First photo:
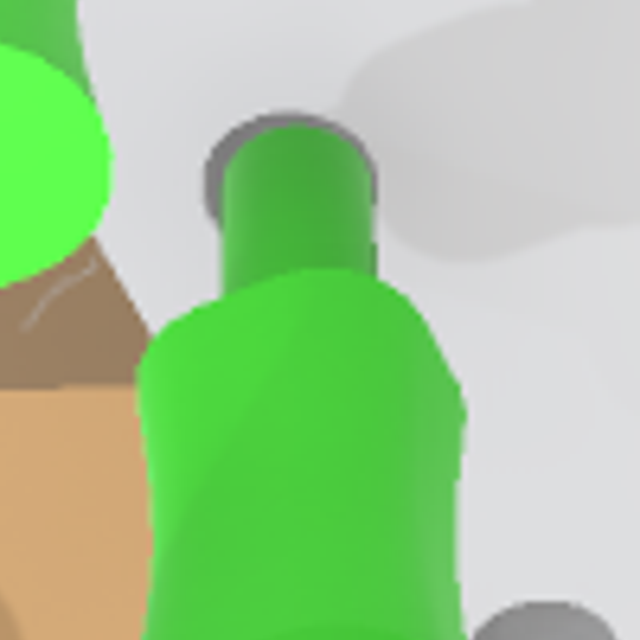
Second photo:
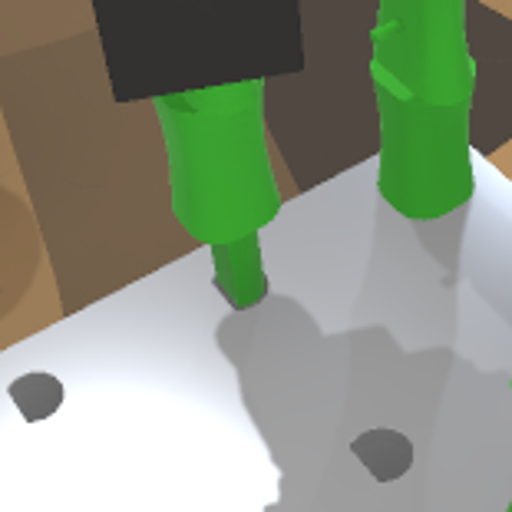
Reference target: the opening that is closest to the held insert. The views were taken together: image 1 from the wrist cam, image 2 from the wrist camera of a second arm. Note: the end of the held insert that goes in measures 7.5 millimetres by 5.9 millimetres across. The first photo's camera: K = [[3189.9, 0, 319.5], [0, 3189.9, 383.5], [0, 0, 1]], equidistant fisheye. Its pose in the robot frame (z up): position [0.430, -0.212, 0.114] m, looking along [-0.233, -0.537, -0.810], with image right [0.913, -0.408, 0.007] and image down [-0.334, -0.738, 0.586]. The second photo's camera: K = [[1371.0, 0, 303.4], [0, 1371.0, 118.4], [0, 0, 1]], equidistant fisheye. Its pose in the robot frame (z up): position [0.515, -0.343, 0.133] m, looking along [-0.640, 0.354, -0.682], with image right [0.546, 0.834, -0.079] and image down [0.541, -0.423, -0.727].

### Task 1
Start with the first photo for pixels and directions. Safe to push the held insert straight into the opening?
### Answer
Yes. It's lined up and straight, so push it straight in.
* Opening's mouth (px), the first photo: [289, 187]
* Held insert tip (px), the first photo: [297, 186]
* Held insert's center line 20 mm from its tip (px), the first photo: [302, 424]
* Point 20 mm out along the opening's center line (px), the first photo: [289, 426]
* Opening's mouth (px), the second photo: [238, 286]
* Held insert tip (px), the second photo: [240, 287]
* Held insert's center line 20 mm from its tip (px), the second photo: [224, 195]
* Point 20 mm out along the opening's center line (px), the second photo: [222, 193]
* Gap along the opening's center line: 0 mm
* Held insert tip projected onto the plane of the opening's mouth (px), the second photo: [240, 288]
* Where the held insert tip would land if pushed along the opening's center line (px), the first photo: [297, 184]
